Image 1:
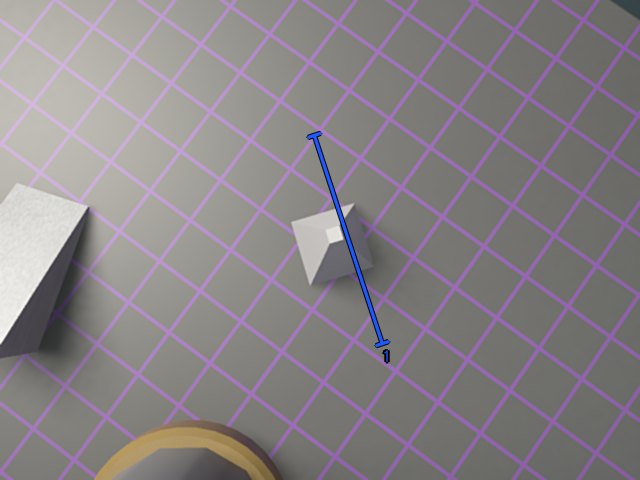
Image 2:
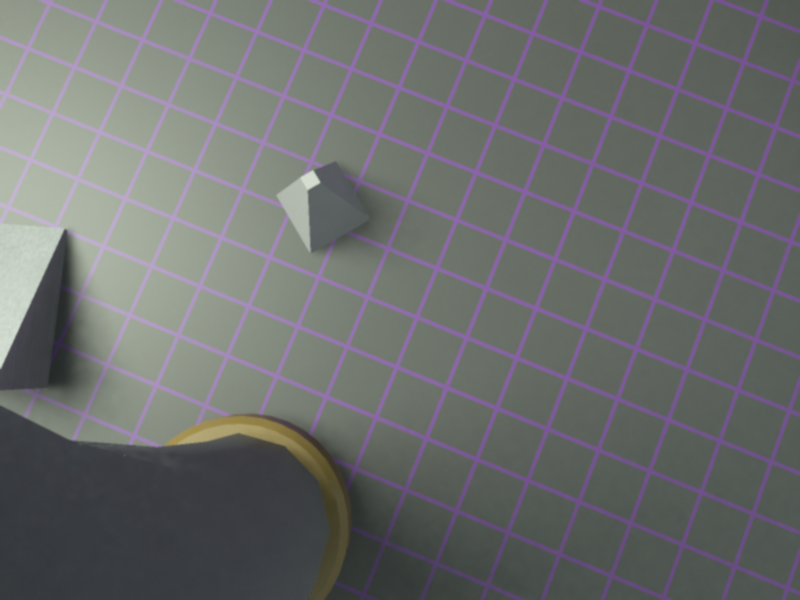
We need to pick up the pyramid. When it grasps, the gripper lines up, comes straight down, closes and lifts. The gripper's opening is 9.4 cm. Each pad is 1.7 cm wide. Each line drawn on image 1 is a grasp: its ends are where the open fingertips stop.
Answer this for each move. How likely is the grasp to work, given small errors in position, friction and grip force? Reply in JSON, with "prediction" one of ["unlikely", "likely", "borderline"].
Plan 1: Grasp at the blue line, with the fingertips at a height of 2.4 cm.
{"prediction": "likely"}
